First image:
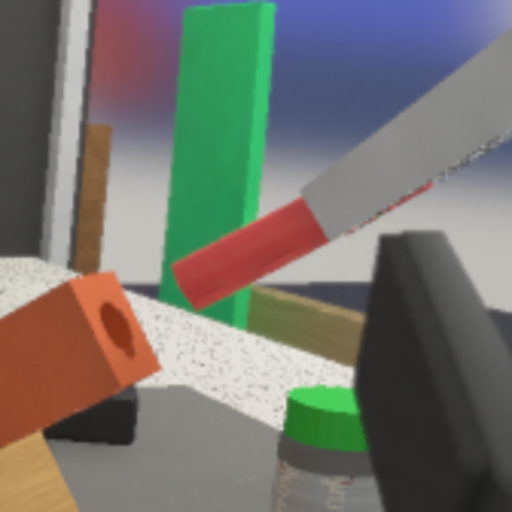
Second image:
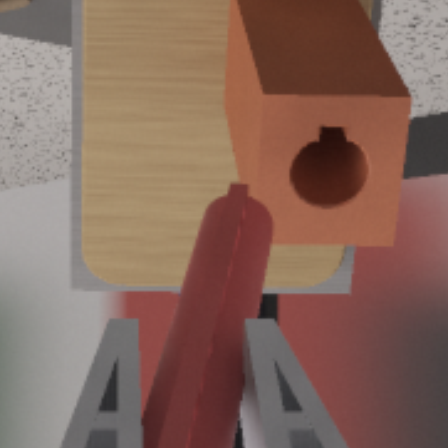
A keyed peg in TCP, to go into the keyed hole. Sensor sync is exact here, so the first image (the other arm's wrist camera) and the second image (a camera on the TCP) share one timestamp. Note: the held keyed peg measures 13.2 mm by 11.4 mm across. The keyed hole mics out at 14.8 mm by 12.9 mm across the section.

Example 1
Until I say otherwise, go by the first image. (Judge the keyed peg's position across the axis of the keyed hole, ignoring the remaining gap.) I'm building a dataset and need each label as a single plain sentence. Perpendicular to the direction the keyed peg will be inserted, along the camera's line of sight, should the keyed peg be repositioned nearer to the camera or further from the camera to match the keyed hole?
It should be repositioned nearer to the camera.
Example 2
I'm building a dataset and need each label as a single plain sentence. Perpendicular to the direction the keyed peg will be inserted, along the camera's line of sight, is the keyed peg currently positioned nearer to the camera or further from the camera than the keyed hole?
It is positioned further from the camera.
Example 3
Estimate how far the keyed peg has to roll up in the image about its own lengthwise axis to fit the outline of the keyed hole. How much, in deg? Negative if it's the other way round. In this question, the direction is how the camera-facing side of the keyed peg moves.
1
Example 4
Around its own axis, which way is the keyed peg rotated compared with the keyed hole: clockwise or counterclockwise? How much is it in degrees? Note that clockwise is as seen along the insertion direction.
1 degree counterclockwise
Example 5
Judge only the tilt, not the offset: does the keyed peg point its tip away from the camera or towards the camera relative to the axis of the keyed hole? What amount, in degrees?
12 degrees towards
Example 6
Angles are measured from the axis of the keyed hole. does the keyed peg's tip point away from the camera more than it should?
no
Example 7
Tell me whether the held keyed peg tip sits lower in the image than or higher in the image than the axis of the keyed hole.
Higher
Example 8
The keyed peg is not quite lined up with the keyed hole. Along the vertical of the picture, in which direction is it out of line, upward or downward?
Upward
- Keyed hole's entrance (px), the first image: (117, 326)
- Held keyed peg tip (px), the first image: (182, 284)
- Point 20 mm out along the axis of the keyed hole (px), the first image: (186, 288)
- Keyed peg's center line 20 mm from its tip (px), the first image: (254, 247)
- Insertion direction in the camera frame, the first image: [-0.75, 0.50, 0.43]
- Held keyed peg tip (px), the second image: (237, 225)
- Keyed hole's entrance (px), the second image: (330, 172)
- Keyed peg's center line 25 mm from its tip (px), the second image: (216, 311)
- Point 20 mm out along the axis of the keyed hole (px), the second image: (351, 233)
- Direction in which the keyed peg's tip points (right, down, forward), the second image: [0.21, -0.39, 0.90]
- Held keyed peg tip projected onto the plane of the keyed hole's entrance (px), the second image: (230, 186)
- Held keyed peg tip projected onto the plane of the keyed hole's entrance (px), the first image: (140, 307)
